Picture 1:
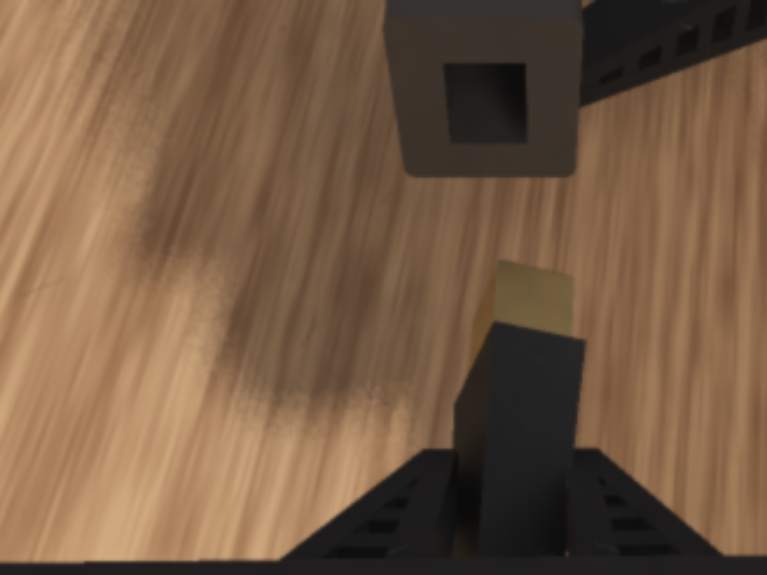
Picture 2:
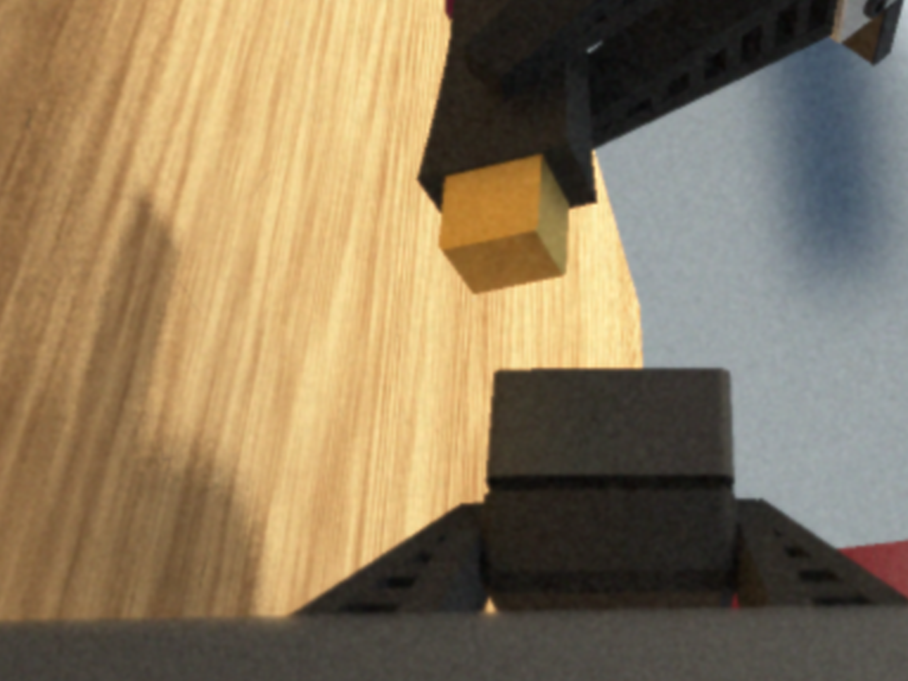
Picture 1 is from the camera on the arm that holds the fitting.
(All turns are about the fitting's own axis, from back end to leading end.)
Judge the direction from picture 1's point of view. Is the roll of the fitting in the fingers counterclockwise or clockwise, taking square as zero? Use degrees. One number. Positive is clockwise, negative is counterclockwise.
16

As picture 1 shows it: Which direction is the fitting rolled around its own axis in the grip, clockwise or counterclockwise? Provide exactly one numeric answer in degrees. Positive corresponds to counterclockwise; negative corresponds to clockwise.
-16

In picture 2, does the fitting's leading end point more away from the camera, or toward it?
toward
